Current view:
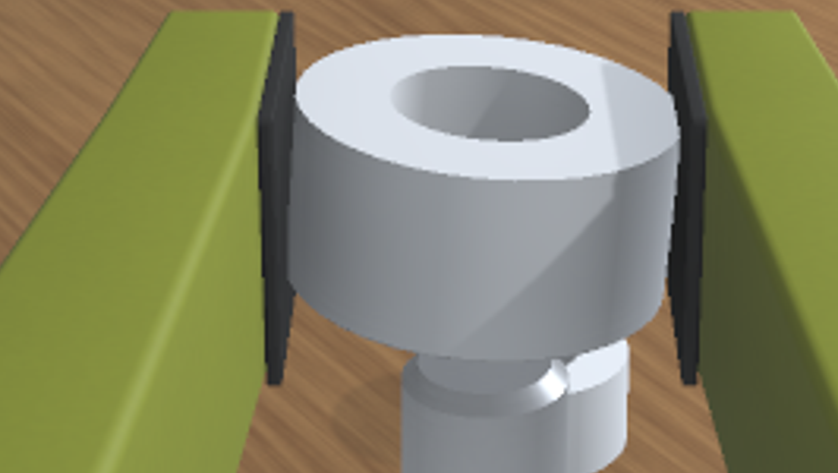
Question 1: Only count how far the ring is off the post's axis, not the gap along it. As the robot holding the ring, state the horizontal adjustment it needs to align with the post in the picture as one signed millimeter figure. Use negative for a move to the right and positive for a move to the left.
-1 mm
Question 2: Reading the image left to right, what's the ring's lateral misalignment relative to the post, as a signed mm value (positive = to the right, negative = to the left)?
-1 mm
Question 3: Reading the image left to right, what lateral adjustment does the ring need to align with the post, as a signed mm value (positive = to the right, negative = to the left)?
+1 mm
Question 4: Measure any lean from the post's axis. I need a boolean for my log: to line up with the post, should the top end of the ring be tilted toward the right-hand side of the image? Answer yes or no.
no
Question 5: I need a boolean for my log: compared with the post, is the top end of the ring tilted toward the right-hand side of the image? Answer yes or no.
yes
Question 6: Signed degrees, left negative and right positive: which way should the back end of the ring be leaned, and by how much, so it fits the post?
-4.6°
